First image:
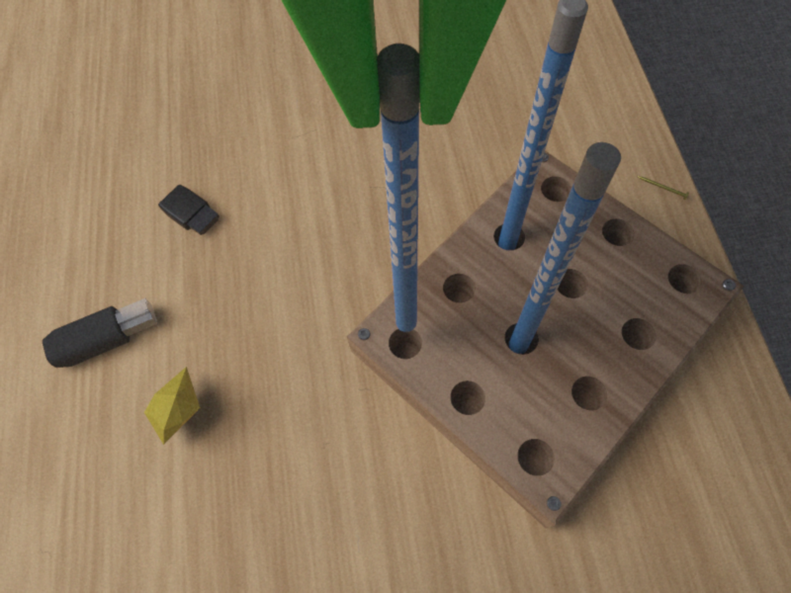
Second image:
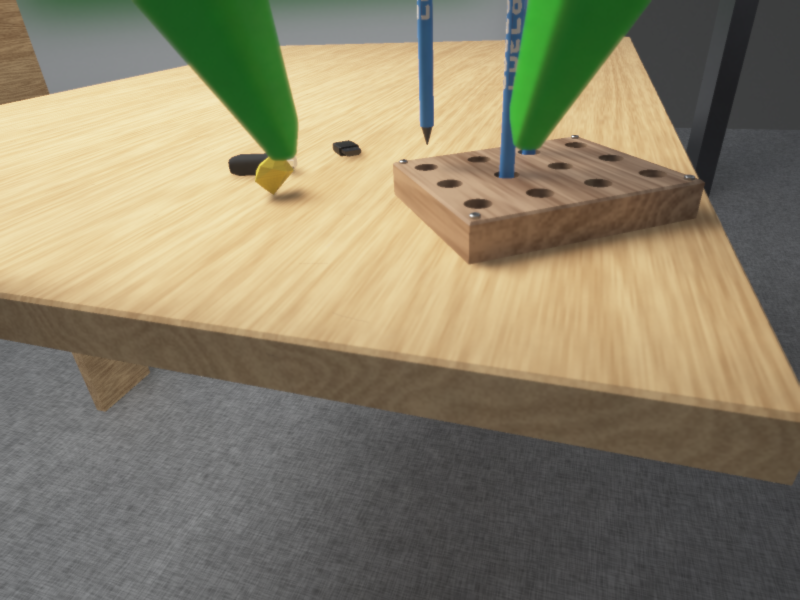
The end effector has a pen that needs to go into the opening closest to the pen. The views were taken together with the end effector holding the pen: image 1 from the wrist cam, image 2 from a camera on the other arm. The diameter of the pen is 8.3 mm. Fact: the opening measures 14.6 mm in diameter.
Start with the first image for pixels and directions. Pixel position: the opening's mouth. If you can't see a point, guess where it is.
(405, 343)
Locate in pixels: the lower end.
(406, 331)
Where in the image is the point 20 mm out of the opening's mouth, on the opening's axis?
(404, 326)
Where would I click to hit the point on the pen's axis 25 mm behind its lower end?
(406, 308)
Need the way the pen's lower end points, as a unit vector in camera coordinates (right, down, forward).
[0.03, 0.41, 0.91]
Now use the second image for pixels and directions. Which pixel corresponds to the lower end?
(427, 144)
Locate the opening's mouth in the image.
(426, 167)
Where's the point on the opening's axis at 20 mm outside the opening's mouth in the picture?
(425, 133)
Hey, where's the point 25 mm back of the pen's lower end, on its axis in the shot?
(426, 100)
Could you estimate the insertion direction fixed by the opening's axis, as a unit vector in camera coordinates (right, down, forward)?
[0.05, 0.86, 0.51]
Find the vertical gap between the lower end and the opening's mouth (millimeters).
13.6
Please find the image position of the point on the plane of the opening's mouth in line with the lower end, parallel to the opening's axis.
(427, 167)
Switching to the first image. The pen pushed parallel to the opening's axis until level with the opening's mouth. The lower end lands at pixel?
(407, 343)
